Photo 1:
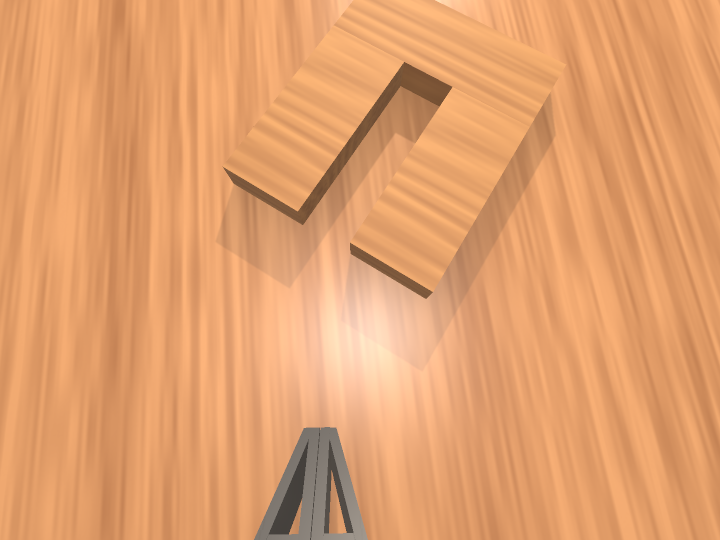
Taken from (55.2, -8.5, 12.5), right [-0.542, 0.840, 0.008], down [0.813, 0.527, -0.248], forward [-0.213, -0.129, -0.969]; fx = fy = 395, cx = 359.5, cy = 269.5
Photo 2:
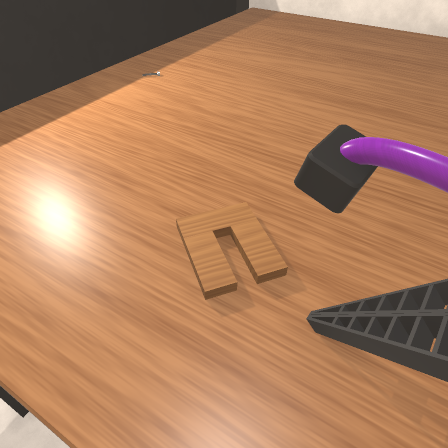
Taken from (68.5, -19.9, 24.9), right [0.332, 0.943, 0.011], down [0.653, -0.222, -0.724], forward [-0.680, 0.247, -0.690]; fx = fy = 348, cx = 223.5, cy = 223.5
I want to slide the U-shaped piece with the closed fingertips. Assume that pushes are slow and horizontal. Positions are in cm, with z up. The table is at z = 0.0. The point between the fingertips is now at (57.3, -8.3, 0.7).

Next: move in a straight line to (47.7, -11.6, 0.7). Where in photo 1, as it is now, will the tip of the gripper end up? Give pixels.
(400, 128)

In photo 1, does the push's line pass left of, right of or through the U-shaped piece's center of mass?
Through it

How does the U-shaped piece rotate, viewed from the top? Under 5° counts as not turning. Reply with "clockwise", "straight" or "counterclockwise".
straight

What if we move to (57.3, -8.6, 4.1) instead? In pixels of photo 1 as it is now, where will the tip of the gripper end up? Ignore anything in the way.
(292, 463)

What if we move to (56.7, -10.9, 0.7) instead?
(259, 371)
